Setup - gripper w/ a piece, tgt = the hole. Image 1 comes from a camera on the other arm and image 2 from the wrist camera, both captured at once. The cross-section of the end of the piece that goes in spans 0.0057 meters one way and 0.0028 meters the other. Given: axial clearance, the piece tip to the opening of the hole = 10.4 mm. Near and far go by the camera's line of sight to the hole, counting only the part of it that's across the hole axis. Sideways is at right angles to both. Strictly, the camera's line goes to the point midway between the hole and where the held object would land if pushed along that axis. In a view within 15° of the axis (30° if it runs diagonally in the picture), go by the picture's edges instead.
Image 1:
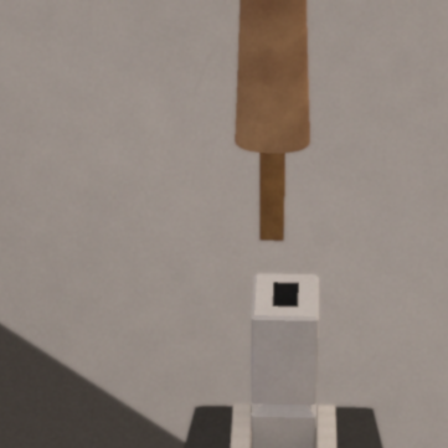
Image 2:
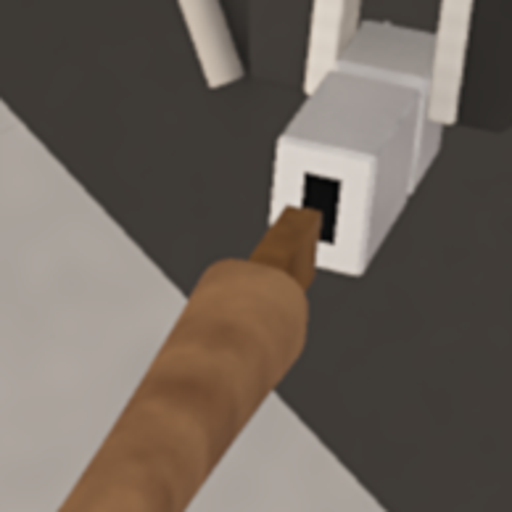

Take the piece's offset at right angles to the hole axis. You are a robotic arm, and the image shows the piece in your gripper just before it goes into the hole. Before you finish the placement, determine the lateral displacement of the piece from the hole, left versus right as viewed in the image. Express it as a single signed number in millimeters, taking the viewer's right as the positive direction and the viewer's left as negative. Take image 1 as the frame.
-1.6 mm

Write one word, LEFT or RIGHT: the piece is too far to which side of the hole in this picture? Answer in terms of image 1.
LEFT

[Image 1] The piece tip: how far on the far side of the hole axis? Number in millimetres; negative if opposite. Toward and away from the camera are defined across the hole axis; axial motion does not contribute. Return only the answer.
-3.3
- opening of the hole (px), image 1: x=285, y=294
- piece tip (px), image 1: x=272, y=230
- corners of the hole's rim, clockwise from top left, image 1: x=273, y=281, x=298, y=282, x=298, y=307, x=272, y=306
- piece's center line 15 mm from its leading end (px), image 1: x=272, y=106
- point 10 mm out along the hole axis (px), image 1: x=286, y=220
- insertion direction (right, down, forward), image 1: [-0.02, 0.84, 0.54]
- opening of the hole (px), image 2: x=319, y=208
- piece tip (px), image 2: x=301, y=239
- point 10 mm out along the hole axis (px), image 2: x=279, y=269
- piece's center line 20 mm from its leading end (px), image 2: x=212, y=374
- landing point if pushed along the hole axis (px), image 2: x=343, y=176
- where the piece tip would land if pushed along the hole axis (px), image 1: x=271, y=308
